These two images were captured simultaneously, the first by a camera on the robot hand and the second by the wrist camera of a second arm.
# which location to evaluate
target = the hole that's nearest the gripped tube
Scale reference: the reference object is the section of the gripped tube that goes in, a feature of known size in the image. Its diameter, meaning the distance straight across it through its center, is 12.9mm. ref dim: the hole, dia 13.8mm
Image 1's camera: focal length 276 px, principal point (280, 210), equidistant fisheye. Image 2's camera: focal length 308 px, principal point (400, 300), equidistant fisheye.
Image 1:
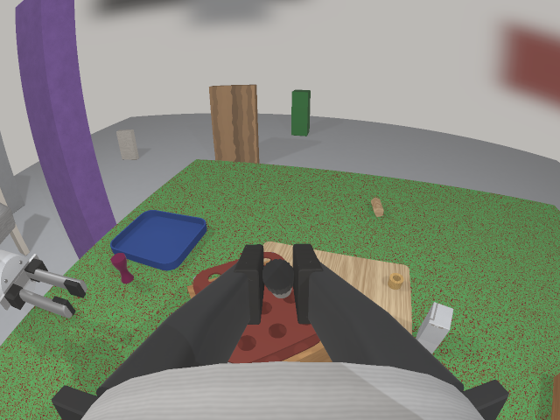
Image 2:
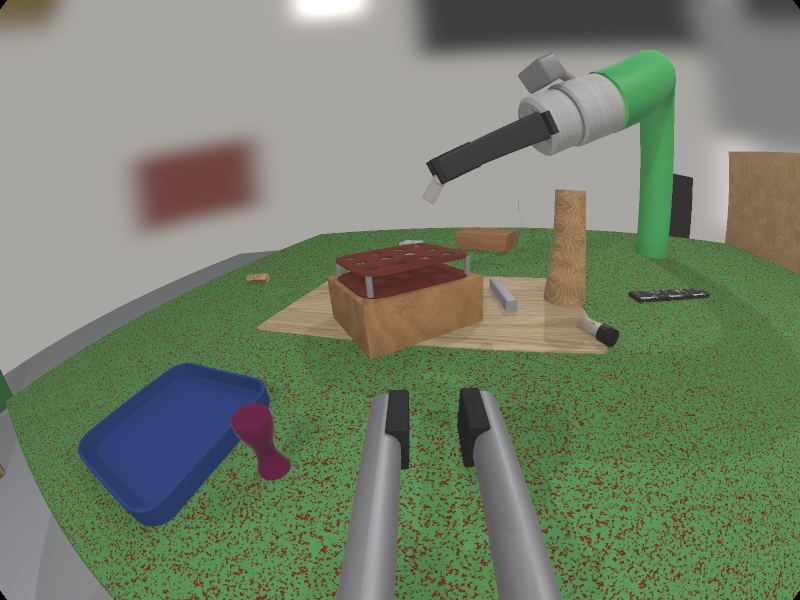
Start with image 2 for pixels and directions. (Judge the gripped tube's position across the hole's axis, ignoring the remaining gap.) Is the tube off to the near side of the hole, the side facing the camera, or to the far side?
far

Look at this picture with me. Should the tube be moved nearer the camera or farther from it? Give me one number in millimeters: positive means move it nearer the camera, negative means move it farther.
+3.0 mm

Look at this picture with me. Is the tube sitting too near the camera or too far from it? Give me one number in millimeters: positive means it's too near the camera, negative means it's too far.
-3.0 mm

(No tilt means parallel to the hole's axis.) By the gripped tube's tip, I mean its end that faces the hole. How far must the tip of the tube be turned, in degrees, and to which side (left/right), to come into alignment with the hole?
31.9 degrees, right

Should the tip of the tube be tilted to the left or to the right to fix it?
The tip should be tilted to the right.
